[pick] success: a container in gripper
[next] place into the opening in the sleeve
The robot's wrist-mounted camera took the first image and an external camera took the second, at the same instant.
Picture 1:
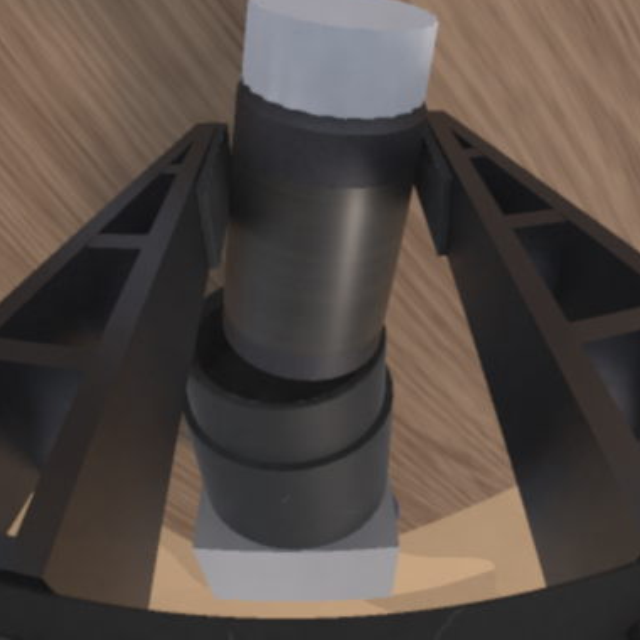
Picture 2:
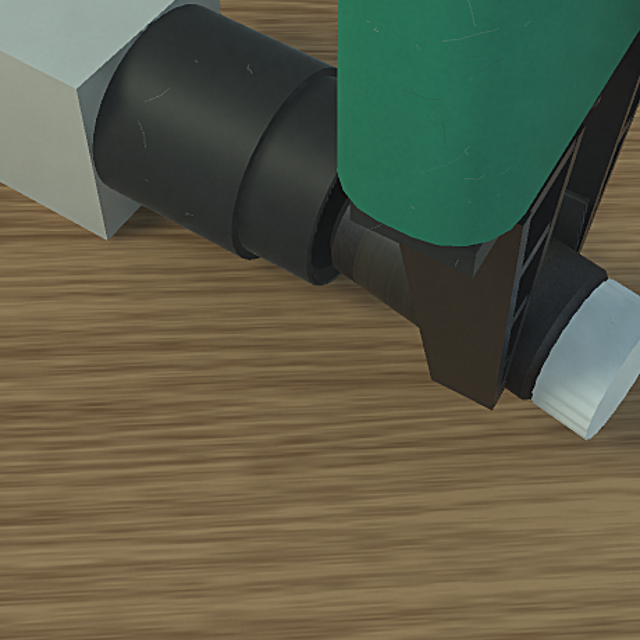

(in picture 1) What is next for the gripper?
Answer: Swing the container's back end 8° to the left, pivoting on its leading end. Shift the container 4 mm to the left and 5 mm further from the camera. Then slide it straight in.
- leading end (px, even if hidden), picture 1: x=301, y=331
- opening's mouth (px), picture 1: x=281, y=331
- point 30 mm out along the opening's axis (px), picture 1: x=270, y=206
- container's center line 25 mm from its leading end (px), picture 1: x=315, y=223
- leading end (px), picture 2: x=370, y=205
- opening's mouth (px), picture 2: x=361, y=198
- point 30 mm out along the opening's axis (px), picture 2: x=486, y=259
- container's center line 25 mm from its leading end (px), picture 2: x=467, y=270
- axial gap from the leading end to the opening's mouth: 4 mm
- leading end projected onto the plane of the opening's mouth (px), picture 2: x=352, y=196
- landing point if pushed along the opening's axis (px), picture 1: x=302, y=348
